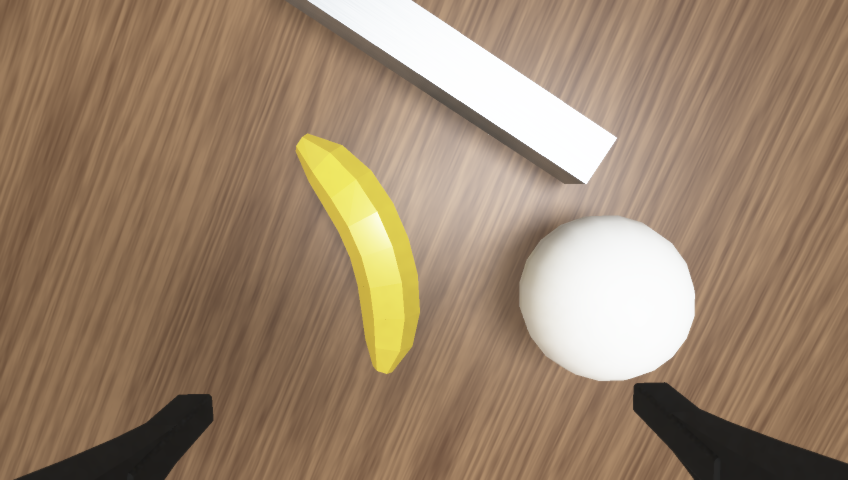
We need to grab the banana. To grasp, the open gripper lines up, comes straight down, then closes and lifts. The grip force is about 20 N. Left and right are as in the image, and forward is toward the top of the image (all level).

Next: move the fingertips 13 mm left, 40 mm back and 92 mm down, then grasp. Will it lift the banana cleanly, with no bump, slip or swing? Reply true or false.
false

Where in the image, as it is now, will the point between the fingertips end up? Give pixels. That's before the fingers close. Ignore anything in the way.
[393, 396]

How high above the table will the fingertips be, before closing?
15 mm

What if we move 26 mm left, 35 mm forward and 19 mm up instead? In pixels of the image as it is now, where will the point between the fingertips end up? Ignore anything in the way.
[298, 282]

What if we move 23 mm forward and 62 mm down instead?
[422, 269]
